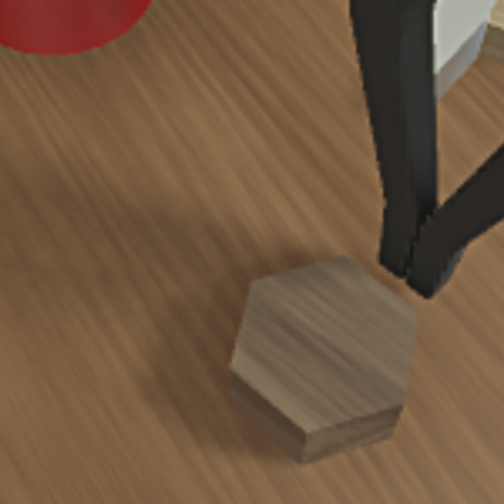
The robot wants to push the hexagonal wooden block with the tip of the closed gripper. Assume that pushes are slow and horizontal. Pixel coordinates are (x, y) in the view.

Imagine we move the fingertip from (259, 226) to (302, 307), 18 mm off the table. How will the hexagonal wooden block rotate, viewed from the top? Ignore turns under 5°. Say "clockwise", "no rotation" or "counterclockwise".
no rotation
